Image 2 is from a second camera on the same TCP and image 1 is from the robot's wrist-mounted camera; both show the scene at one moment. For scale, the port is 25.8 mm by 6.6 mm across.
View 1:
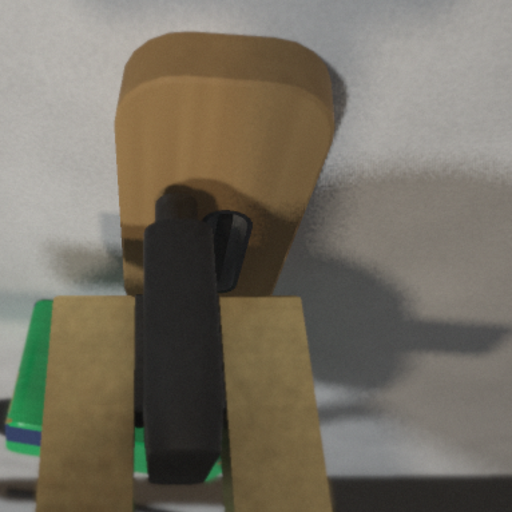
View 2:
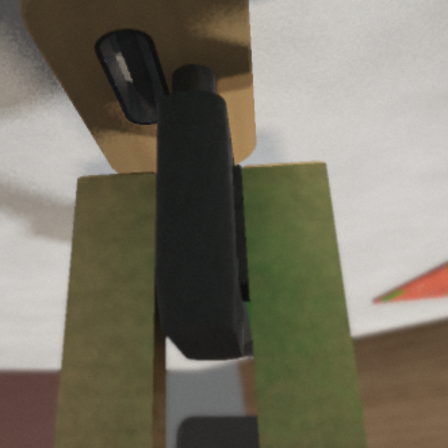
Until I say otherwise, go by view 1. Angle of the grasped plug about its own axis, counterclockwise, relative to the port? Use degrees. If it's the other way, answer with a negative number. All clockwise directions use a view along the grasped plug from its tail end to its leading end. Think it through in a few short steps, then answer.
Across its leading end, its midline runs from (154, 236) to (192, 236)
Matched to the port, that would run from (154, 236) to (192, 236)
So it's rolled about 0°
Answer: 0

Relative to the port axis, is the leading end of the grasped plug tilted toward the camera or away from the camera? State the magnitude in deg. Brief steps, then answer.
If it were straight, the grasped plug would be seen about 57° from end-on
It's seen about 59° from end-on
Its tail end leans 59 - 57 = 2° away from the camera, so its leading end points toward the camera
Answer: Toward, 2°

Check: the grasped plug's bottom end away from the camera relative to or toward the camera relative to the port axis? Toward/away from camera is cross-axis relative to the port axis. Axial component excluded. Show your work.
View 1: leading end at (173, 236), port at (220, 256)
View 2: leading end at (200, 108), port at (138, 83)
Let g be the gap along the axis, d the offset away from view 1's camera, and s the offset to the right in view 1
s ≈ -8.1 mm
In view 1 it looks -2.8 mm out along the axis: 0.85 g + 0.53 d + 0.02 s = -2.8
In view 2 it looks 5.1 mm out along the axis: 0.85 g - 0.52 d + 0.1 s = 5.1
Solving: g = 2.0 mm, d = -8.1 mm
Answer: Toward

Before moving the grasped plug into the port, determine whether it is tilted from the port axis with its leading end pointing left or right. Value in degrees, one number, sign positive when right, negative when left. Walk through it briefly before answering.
Leading end at (173, 236)
30 mm back along its center line: (178, 425)
If it were straight, that would be at (154, 422)
The difference has a component of 24.1 px right
At about 7.4 px/mm, that's 24.1 / 7.4 = 3.3 mm
Its tail end leans asin(3.3 / 30) = 6° that way, so its leading end points left
Answer: -6

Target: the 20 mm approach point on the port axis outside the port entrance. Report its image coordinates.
(215, 365)

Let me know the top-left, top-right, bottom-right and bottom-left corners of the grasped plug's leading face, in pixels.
(155, 192), (198, 192), (187, 272), (153, 272)

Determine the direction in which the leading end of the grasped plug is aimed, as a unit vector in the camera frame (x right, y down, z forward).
[0.00, -0.86, 0.51]

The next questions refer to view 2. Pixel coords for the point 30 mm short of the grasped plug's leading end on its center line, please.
(205, 300)

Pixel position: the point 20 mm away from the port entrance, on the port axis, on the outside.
(151, 208)

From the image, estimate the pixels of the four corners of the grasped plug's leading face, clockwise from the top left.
(168, 65), (212, 62), (225, 143), (190, 145)

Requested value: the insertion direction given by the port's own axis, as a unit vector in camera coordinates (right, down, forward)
[-0.12, -0.87, 0.48]

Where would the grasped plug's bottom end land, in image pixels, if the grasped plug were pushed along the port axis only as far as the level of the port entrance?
(198, 98)

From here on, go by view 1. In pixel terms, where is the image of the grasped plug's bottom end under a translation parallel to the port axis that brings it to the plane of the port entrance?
(174, 226)

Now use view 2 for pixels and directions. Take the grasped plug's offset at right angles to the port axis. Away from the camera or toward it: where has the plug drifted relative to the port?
Away from it
